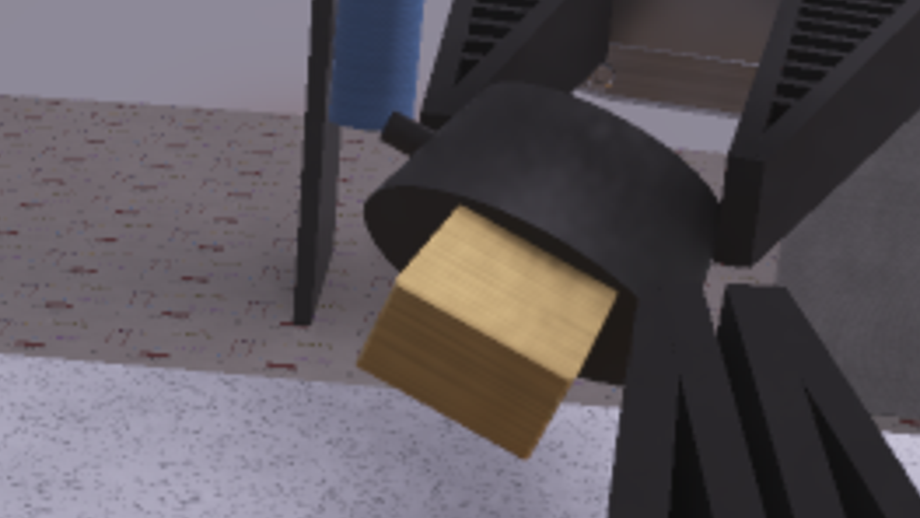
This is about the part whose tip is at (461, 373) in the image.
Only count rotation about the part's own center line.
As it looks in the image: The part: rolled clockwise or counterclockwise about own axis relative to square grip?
clockwise
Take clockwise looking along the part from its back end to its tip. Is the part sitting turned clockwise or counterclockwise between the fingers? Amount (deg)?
counterclockwise, 21°
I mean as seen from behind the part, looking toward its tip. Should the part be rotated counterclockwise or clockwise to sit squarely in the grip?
clockwise
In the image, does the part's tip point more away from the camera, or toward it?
toward
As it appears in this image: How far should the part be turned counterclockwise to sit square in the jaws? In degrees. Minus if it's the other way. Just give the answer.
21
